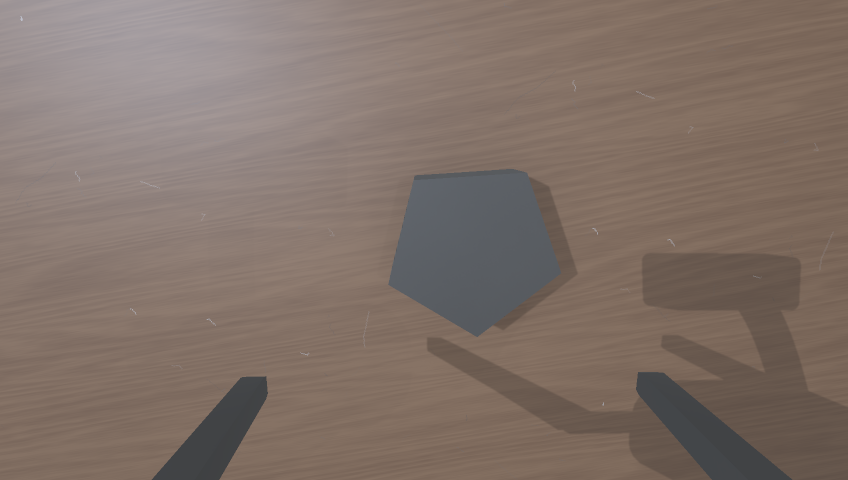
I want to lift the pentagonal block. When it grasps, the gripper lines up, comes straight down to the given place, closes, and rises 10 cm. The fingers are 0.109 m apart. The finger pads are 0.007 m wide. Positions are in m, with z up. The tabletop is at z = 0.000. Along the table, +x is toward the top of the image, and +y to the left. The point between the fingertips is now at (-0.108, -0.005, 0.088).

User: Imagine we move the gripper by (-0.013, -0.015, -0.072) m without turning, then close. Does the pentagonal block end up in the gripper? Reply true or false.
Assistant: false

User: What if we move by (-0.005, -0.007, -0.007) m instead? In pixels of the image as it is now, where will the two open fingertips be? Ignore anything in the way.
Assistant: (298, 385) and (646, 381)

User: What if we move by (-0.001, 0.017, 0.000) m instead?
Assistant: (208, 387) and (579, 383)

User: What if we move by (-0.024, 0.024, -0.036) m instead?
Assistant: (241, 389) and (522, 386)

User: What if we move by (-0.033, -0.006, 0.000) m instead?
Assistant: (293, 479) and (643, 474)

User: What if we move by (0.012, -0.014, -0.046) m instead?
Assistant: (340, 291) and (616, 288)

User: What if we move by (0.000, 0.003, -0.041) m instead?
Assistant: (295, 326) and (576, 323)

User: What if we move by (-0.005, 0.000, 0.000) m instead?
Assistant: (268, 401) and (635, 397)
